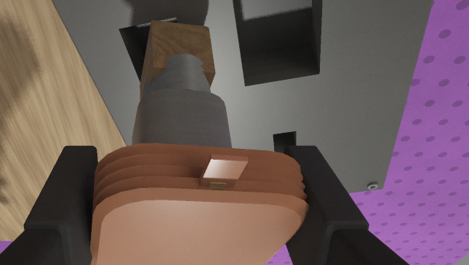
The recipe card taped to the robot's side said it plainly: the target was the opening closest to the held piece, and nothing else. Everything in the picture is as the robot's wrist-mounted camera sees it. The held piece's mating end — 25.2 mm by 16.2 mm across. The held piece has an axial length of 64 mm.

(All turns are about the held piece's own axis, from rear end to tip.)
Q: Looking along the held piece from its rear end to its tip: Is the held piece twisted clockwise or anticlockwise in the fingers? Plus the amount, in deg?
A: clockwise, 11°
